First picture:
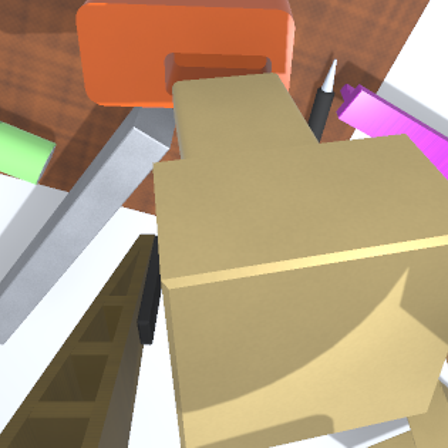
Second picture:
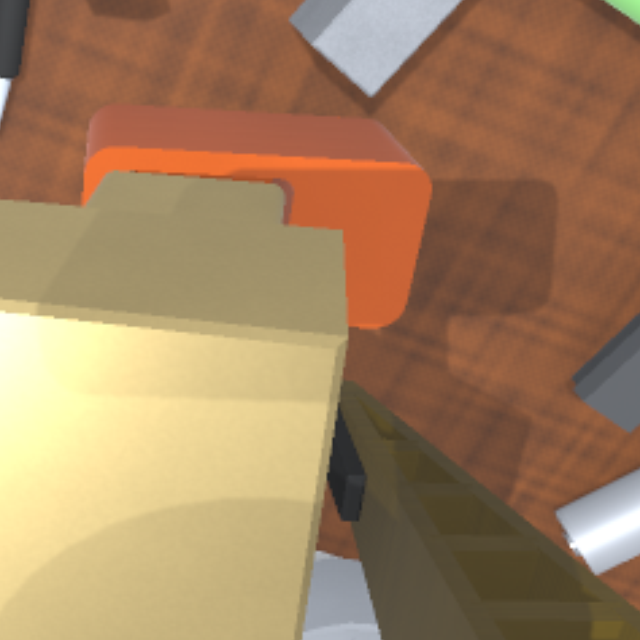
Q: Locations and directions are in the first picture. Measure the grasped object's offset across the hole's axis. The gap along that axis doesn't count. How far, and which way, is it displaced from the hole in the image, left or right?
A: 3.8 mm right

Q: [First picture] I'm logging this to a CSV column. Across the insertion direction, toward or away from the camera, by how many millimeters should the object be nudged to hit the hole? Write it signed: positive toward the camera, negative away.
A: 3.1

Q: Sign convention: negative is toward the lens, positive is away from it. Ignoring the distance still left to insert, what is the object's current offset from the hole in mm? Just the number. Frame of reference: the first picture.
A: 3.1

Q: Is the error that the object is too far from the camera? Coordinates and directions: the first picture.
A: Yes

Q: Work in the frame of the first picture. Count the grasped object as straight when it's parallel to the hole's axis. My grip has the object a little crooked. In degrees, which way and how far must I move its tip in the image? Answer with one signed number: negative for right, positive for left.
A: -11°

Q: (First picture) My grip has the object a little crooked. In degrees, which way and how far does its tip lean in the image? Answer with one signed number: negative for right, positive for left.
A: 11°

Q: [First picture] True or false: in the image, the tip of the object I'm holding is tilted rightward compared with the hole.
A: False

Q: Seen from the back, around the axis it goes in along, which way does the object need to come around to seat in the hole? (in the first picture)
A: Clockwise

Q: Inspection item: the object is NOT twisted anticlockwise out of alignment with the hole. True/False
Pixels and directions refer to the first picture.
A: False
